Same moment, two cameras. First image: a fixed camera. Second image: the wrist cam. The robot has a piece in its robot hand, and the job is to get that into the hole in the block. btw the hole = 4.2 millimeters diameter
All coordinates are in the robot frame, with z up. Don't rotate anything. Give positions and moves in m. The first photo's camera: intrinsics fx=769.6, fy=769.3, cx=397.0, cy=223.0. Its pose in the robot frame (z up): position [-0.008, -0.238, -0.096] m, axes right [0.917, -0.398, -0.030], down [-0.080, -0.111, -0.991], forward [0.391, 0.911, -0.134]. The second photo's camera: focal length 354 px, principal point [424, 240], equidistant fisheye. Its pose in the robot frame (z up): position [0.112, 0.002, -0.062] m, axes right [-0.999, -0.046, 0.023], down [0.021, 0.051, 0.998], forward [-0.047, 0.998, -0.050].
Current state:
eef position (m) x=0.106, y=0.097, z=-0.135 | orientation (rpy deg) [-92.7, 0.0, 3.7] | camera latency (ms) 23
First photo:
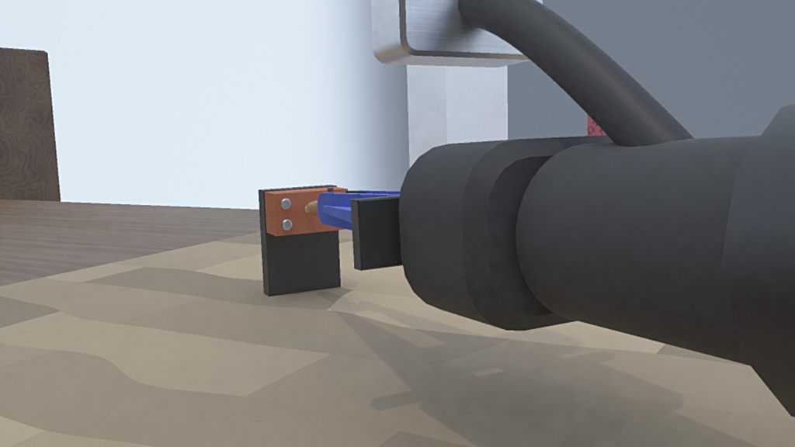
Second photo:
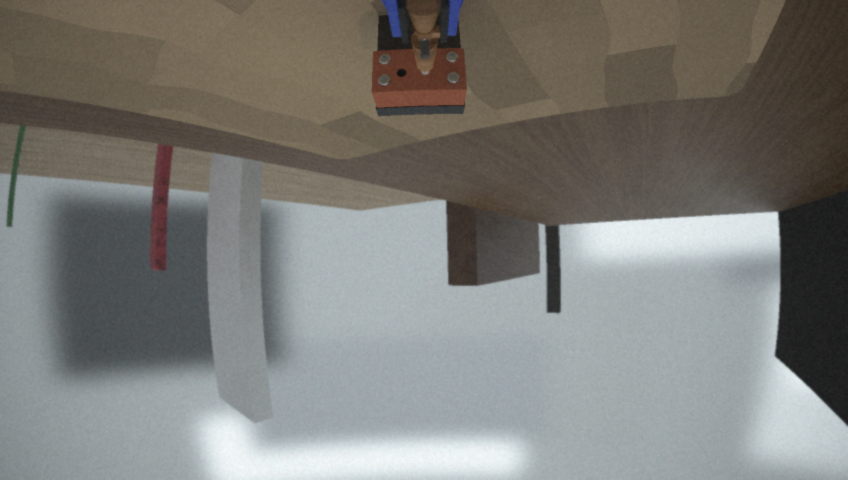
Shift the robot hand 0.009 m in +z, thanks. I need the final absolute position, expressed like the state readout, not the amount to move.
x=0.106, y=0.097, z=-0.126
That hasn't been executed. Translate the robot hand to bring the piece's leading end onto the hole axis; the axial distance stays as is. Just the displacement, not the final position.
x=0.010, y=0.001, z=0.000
